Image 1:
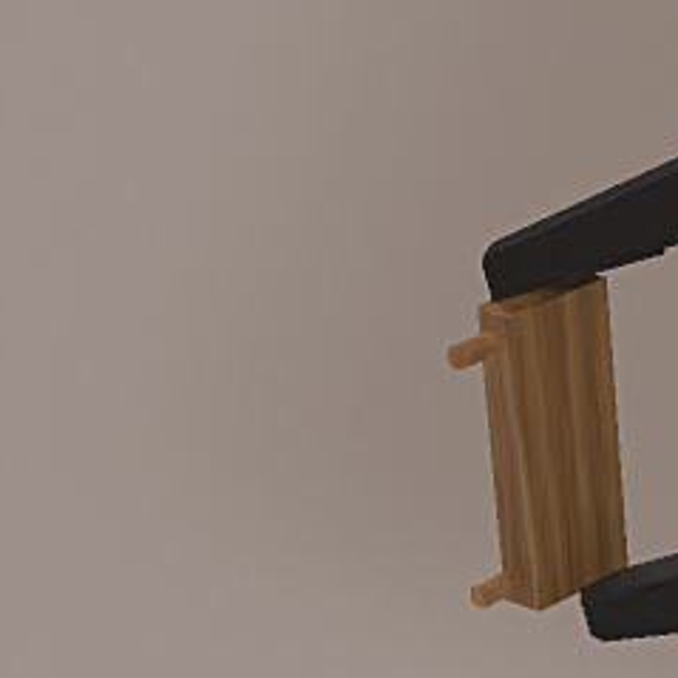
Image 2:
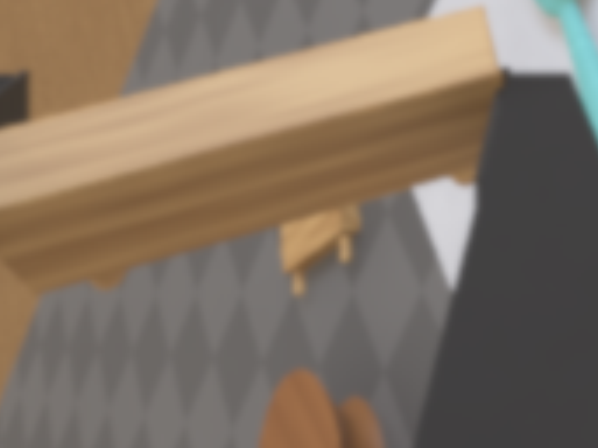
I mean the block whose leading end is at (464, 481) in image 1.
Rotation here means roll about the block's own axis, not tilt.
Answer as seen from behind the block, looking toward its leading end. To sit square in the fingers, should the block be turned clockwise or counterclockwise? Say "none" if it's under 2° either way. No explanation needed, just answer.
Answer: clockwise

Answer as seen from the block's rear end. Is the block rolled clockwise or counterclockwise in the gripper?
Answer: counterclockwise

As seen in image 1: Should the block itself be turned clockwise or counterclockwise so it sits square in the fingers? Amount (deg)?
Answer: counterclockwise, 16°
